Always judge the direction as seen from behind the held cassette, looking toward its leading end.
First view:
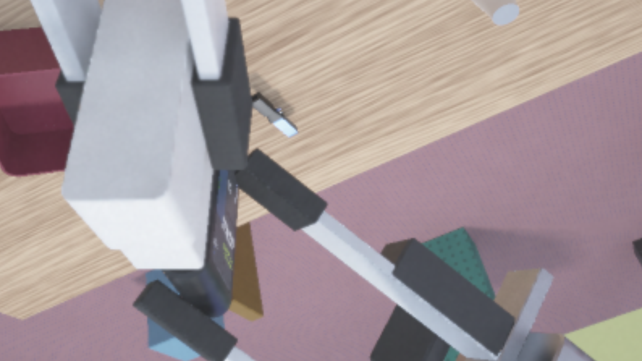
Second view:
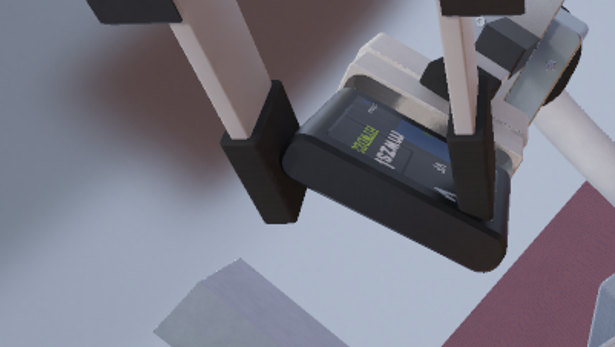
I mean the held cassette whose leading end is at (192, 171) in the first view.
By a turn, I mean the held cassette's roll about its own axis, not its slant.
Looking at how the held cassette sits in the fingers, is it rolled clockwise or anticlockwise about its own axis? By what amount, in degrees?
32° clockwise
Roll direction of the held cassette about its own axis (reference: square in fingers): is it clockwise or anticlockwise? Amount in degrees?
32° clockwise
